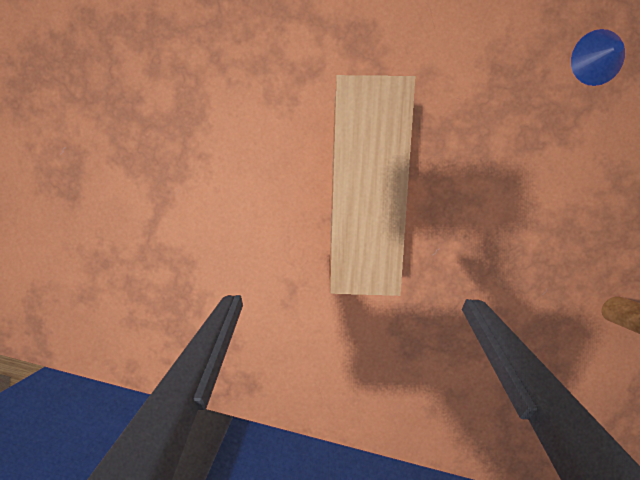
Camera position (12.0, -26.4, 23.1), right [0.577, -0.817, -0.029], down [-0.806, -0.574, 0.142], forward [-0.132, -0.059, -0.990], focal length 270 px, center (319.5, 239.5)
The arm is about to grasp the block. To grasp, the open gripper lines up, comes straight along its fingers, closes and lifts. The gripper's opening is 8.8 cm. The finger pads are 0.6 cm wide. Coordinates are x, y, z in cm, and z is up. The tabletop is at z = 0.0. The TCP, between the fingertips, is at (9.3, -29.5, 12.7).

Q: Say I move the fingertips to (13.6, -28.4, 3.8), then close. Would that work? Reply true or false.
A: true

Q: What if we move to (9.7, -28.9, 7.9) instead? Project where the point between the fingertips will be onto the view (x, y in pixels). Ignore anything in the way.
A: (340, 258)

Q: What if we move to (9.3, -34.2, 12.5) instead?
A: (443, 363)

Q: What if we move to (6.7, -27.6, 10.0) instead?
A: (287, 300)

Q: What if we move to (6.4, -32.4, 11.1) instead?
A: (362, 368)
